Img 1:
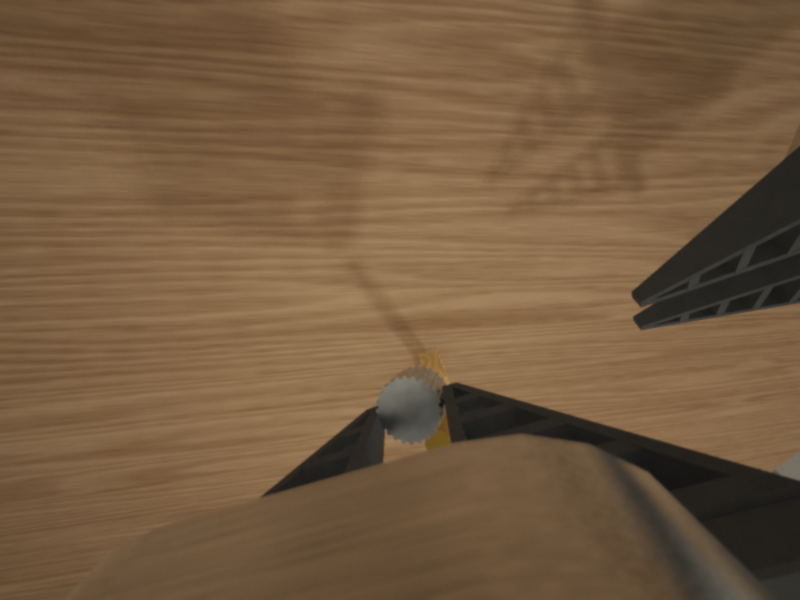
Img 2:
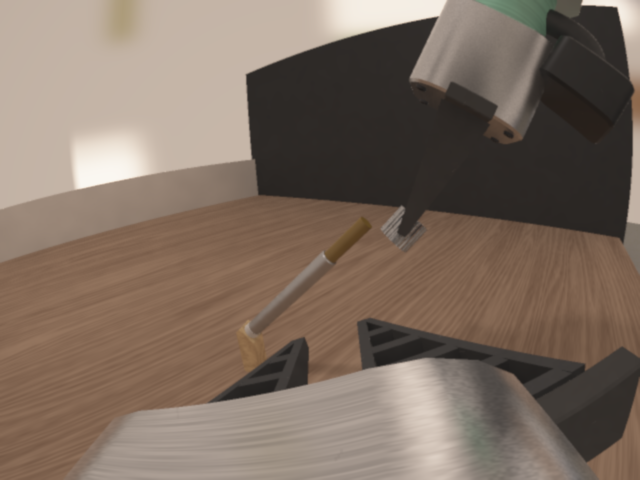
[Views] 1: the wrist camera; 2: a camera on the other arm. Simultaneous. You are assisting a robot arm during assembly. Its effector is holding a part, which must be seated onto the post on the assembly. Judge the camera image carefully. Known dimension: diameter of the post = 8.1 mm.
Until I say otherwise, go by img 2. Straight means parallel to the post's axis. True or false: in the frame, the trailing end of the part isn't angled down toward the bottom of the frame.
True
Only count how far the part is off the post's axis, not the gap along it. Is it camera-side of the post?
No.
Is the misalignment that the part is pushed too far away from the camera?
Yes
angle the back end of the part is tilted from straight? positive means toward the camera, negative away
-9°
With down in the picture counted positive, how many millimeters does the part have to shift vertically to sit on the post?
-16.5 mm
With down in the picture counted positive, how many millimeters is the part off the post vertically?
16.5 mm
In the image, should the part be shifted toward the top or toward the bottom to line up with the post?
Toward the top
